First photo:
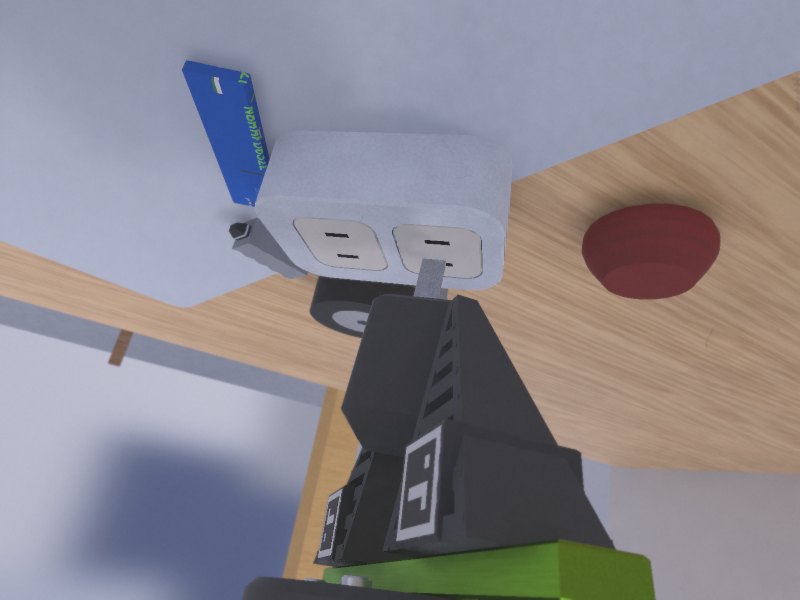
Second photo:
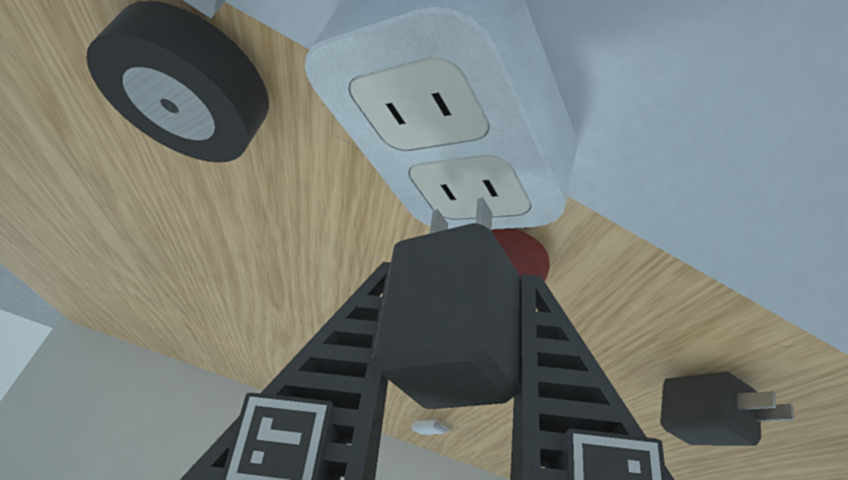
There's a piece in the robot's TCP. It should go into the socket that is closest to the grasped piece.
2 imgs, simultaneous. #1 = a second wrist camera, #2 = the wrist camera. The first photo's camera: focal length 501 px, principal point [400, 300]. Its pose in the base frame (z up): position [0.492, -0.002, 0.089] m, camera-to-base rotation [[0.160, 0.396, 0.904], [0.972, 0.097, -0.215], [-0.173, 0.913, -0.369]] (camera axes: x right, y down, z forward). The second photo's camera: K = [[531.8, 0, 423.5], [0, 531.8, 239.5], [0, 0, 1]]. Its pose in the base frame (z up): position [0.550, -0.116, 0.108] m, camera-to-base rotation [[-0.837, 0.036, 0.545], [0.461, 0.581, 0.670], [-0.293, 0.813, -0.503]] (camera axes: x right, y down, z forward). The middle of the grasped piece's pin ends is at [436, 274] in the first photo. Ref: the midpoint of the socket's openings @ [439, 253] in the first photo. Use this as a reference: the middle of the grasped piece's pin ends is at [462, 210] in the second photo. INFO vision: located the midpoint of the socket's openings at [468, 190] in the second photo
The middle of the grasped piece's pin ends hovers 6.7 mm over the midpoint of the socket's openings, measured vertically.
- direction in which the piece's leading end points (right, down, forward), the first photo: [0.21, -0.81, 0.55]

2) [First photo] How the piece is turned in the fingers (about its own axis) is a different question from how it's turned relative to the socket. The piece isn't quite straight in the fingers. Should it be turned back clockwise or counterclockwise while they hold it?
It should be turned back clockwise, 28 degrees.

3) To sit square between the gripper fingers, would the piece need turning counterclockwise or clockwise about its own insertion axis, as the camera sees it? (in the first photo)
Clockwise
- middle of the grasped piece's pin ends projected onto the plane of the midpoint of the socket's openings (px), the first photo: [439, 253]
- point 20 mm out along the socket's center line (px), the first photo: [428, 319]

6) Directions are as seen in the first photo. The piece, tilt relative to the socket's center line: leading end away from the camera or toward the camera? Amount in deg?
12 degrees away

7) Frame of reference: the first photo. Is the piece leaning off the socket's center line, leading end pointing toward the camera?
no
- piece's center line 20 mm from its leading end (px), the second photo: [456, 273]

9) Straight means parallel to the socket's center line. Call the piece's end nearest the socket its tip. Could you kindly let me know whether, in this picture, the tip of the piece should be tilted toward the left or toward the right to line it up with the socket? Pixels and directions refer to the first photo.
The tip should be tilted toward the left.

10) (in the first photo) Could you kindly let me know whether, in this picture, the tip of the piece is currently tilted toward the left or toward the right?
The tip is tilted toward the right.
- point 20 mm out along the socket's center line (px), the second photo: [448, 252]
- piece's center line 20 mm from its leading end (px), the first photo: [422, 335]

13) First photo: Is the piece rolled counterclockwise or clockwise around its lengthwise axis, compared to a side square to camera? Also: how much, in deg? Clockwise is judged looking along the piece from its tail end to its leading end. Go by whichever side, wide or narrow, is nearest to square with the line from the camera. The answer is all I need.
11 degrees counterclockwise
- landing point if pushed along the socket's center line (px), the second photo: [468, 190]

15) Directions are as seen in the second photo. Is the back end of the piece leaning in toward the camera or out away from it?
toward

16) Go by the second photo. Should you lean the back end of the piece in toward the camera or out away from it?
away
